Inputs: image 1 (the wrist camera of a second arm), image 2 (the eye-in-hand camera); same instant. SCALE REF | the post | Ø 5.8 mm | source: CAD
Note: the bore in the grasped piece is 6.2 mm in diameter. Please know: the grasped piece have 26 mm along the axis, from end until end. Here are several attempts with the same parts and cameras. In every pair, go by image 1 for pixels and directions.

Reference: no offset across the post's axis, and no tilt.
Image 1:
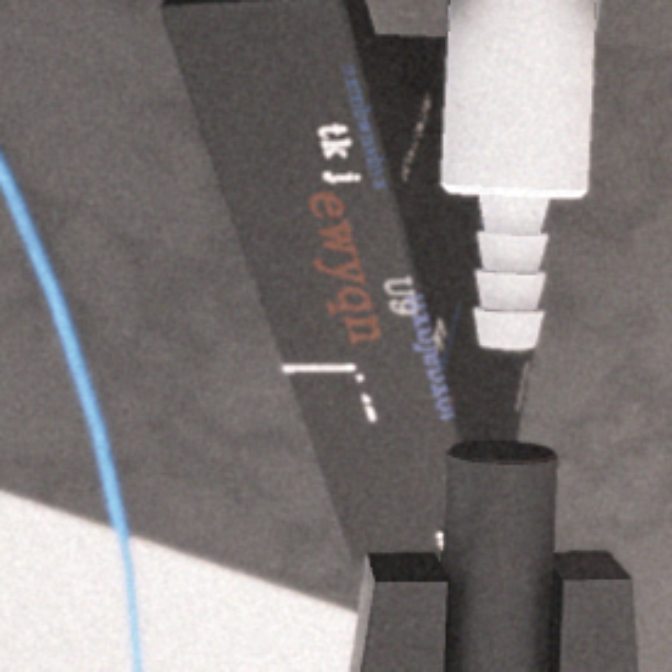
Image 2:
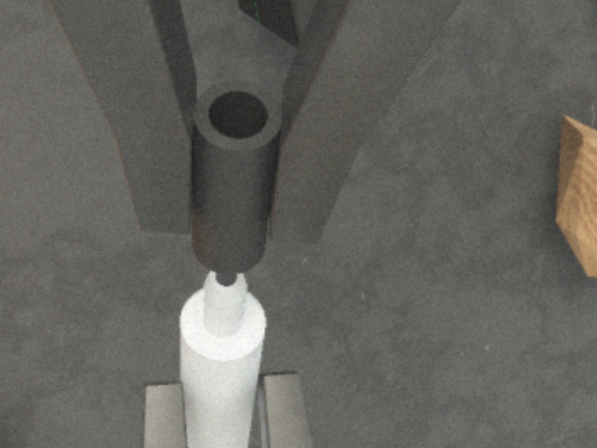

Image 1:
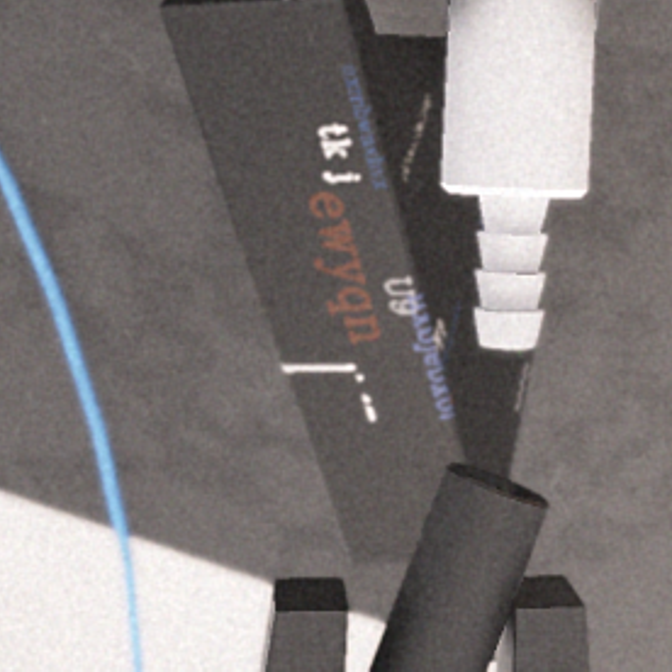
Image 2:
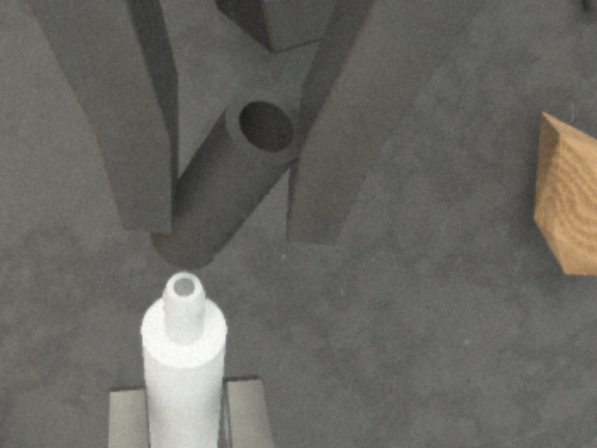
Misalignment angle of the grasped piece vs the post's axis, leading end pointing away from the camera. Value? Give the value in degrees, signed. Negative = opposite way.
4
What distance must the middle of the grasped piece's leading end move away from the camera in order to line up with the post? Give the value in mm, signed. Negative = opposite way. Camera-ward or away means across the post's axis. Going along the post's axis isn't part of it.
-1.2
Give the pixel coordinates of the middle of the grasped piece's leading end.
(499, 482)
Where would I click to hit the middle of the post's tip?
(507, 345)

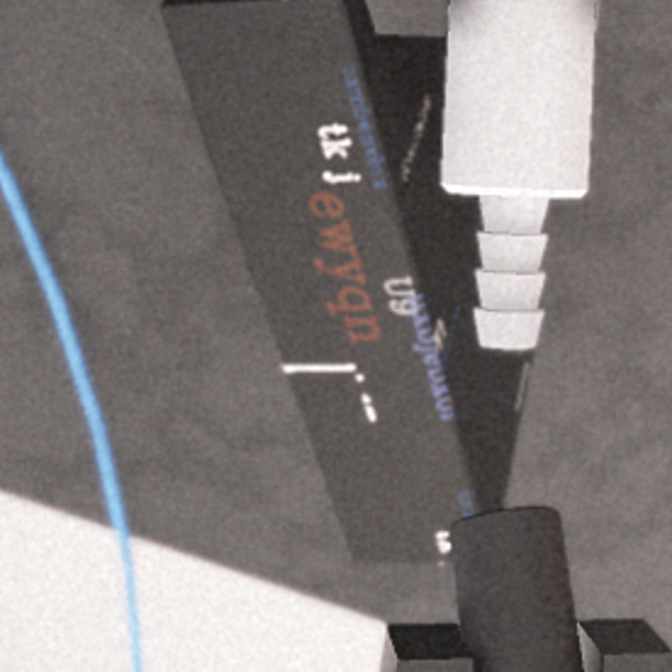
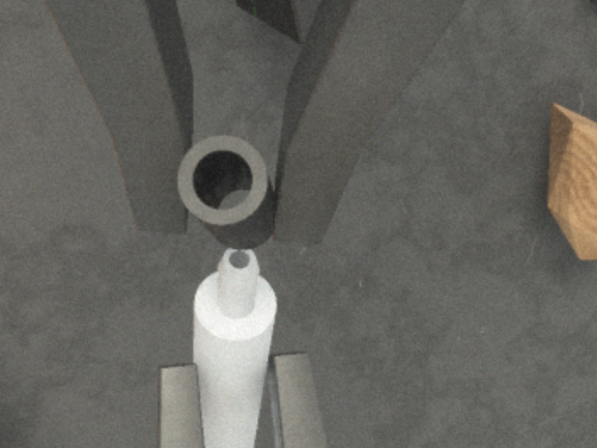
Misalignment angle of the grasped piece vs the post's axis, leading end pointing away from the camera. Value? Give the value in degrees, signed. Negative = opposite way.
24
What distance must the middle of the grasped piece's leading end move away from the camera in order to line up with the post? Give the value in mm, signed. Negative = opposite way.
1.2
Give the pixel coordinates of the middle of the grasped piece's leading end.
(504, 518)
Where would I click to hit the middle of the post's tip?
(507, 345)

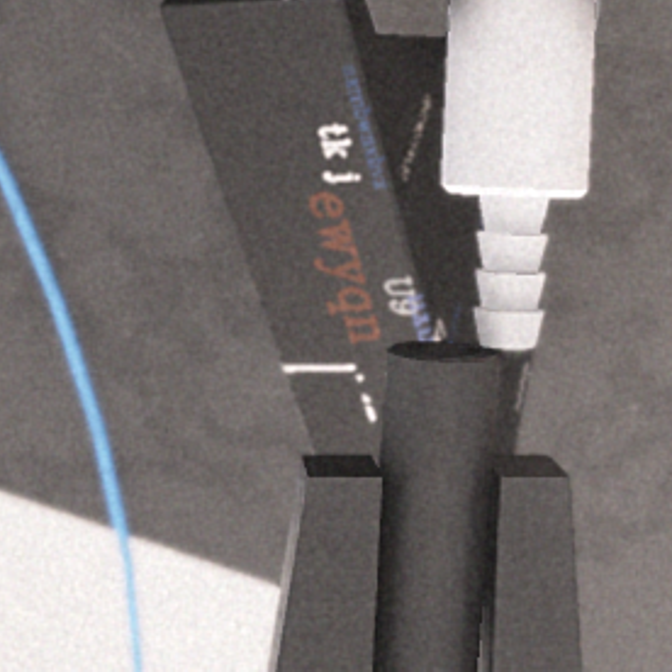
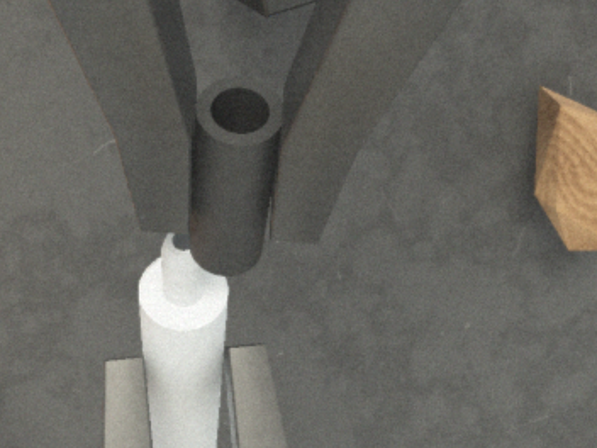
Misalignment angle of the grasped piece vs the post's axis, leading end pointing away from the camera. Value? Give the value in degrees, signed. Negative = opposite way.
-2
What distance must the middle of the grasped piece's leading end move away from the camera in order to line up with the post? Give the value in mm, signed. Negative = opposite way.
1.4
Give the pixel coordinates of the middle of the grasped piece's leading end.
(444, 349)
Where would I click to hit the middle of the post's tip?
(507, 345)

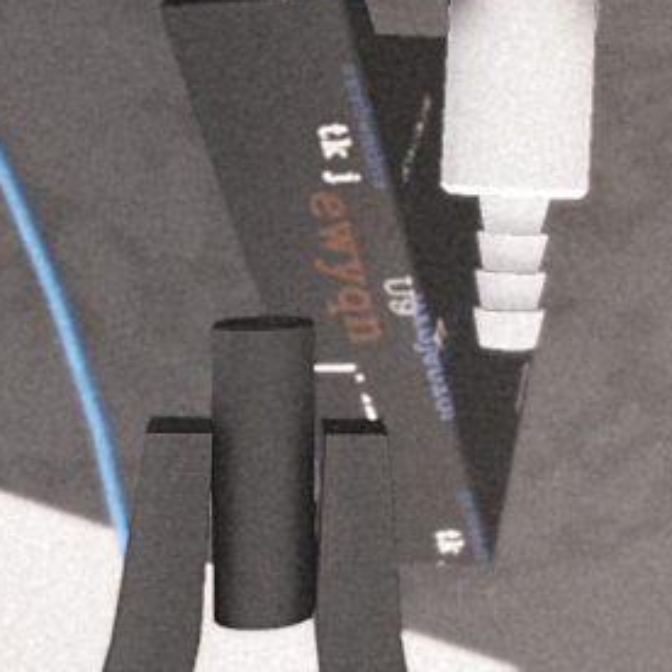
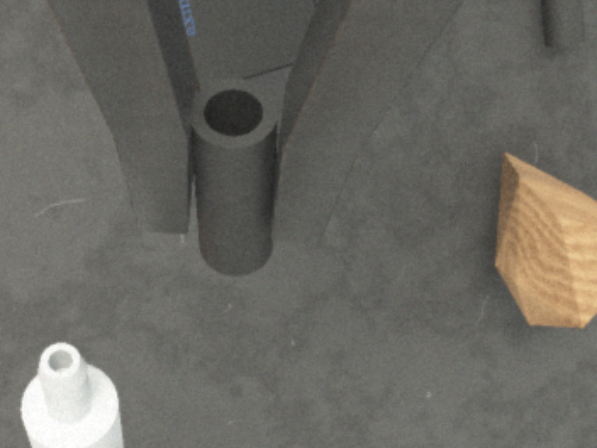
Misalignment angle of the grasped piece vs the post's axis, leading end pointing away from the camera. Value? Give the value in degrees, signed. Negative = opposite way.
0
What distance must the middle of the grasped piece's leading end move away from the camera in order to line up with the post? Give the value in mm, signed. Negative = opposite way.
-15.3
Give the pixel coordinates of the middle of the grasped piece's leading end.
(263, 321)
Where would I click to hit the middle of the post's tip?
(507, 345)

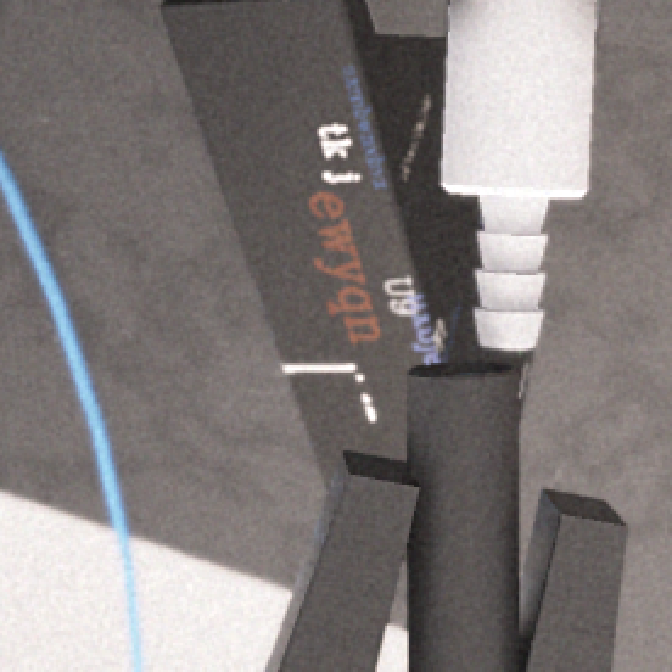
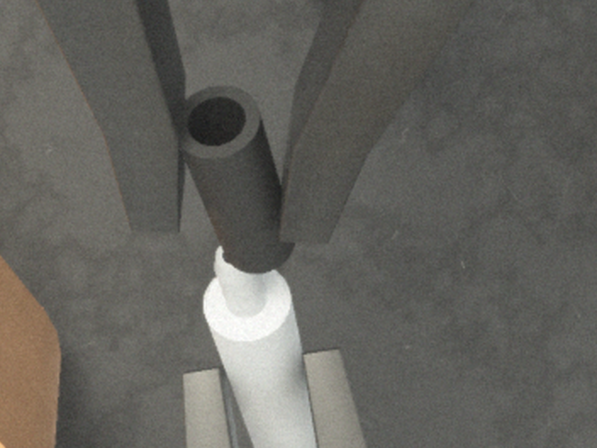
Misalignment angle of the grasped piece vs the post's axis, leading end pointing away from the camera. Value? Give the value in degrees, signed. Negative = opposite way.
1
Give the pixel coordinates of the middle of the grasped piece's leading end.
(462, 367)
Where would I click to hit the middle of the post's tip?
(507, 345)
